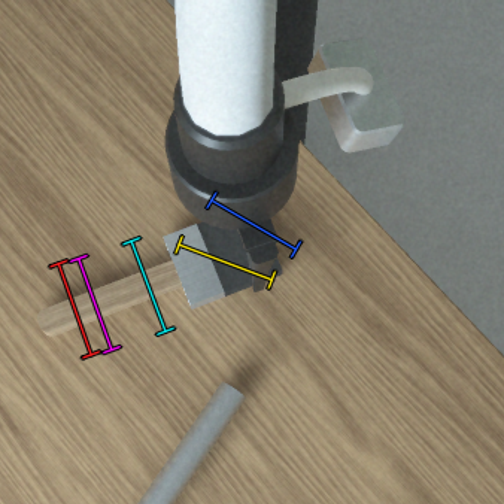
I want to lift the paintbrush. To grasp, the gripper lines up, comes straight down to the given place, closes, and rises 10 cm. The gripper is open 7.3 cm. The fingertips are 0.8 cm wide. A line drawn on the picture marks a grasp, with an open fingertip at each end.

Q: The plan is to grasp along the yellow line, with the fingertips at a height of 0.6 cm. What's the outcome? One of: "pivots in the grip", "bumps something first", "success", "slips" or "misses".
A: bumps something first
